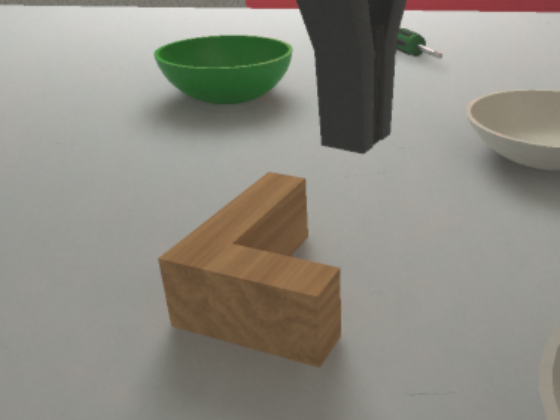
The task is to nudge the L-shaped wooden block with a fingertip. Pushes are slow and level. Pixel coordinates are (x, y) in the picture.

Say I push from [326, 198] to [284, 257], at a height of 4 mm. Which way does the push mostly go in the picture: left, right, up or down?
down

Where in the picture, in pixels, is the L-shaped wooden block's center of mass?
[253, 264]

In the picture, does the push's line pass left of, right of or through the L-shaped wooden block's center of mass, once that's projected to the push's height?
Through it

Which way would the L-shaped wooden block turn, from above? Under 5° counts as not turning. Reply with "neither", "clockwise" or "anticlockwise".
neither
